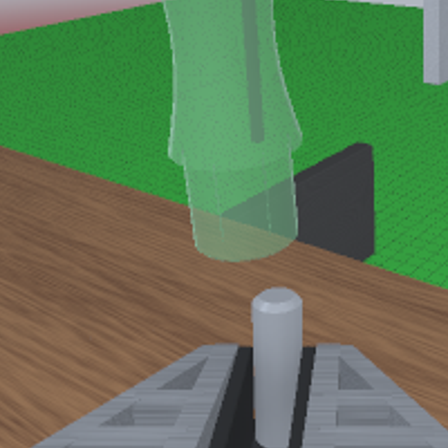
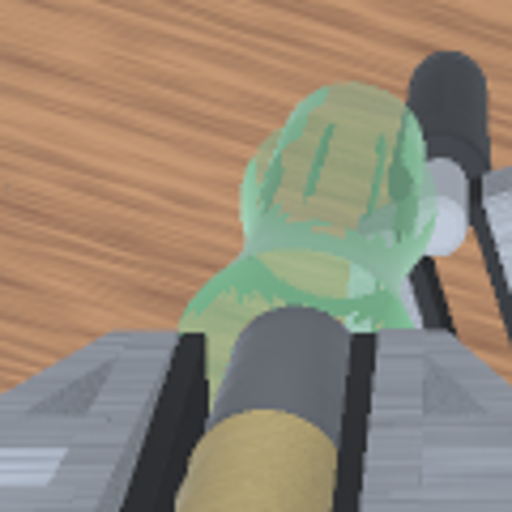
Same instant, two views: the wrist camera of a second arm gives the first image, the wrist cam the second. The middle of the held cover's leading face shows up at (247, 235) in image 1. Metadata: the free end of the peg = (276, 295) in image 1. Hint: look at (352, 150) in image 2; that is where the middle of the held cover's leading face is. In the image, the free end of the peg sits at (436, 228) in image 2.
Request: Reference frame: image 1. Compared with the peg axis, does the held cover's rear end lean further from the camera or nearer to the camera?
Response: nearer
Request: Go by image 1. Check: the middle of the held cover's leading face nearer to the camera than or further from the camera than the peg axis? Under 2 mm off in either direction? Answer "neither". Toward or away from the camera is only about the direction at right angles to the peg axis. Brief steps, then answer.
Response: Image 1: leading end at (247, 235), peg at (276, 295)
Image 2: leading end at (352, 150), peg at (436, 228)
Let g be the gap along the axis, d the offset away from image 1's camera, and s the offset to the right in image 1
s ≈ -3.8 mm
In image 1 it looks 8.2 mm out along the axis: 0.91 g + 0.42 d + 0.01 s = 8.2
In image 2 it looks -6.8 mm out along the axis: 0.25 g - 0.84 d - 0.49 s = -6.8
Solving: g = 3.8 mm, d = 11.4 mm
Answer: further
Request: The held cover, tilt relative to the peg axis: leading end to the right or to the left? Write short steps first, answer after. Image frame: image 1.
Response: Leading end at (247, 235)
30 mm back along its center line: (222, 26)
If it were straight, that would be at (241, 20)
The difference has a component of 18.2 px to the left
At about 7.8 px/mm, that's 18.2 / 7.8 = 2.3 mm
Its rear end leans asin(2.3 / 30) = 4° that way, so its leading end points to the right
Answer: right
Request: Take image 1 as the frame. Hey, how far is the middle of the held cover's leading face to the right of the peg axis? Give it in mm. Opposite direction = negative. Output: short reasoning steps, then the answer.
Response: Leading end at (247, 235), peg at (276, 295)
Gap along the axis ≈ 3.8 mm
Pushed straight on, it lands at (247, 261)
Its miss has a component of 28.4 px to the left
Scale that way ≈ 7.56 px/mm
Offset = 28.4 / 7.56 = 3.8 mm
Answer: -3.8
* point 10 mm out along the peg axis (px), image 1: (275, 219)
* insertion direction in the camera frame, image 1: [0.00, 0.98, 0.18]
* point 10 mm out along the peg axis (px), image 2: (433, 255)
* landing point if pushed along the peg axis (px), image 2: (355, 143)
